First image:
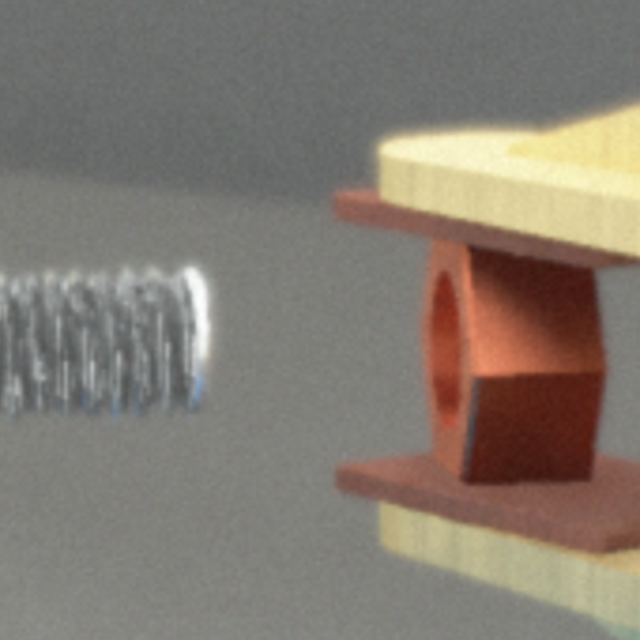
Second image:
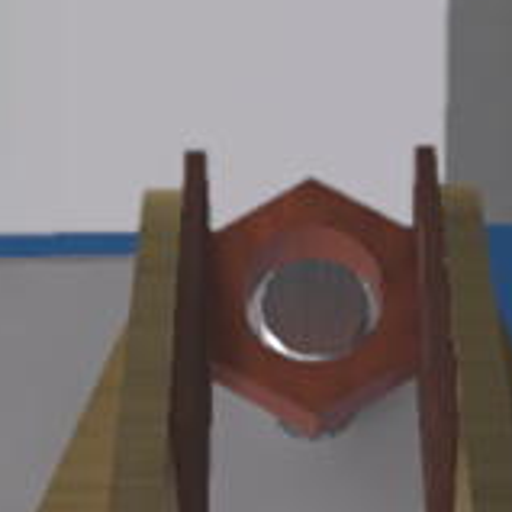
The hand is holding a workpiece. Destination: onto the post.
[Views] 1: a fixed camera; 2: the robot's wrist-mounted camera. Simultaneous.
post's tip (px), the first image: (198, 342)
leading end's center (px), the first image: (446, 350)
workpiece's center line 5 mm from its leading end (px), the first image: (542, 348)
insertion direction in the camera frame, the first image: [-0.94, 0.04, -0.33]
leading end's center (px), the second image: (313, 321)
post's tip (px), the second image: (313, 305)
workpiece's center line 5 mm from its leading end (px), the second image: (313, 300)
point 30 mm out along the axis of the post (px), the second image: (310, 162)
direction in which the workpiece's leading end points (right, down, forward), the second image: [-0.02, 0.37, 0.93]
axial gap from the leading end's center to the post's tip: 12.0 mm
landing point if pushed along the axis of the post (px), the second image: (314, 366)
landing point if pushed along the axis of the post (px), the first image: (211, 356)
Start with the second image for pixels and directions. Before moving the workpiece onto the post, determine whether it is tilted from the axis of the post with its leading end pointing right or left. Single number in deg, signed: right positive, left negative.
0
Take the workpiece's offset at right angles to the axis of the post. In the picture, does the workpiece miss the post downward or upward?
It misses downward in the picture.
